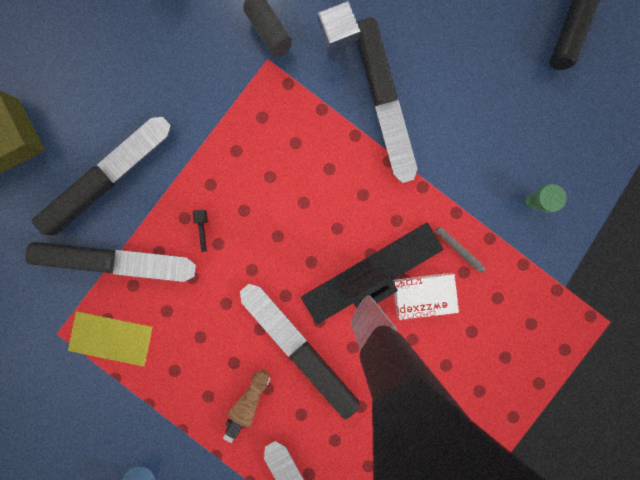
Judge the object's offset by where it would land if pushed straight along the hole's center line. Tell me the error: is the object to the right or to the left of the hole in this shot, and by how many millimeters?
To the left, 10.5 millimeters

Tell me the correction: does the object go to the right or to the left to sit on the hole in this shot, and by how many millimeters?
To the right, 10.5 millimeters

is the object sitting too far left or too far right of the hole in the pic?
too far left

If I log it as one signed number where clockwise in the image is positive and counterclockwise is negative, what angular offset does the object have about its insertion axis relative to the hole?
-27°

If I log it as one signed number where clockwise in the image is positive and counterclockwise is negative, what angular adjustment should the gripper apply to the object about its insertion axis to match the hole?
27°

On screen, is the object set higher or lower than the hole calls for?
lower

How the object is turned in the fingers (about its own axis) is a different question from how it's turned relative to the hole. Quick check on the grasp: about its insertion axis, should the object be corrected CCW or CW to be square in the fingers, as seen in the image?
CW

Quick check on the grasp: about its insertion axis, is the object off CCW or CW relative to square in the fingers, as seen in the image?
CCW

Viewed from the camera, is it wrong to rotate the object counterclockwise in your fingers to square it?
Yes
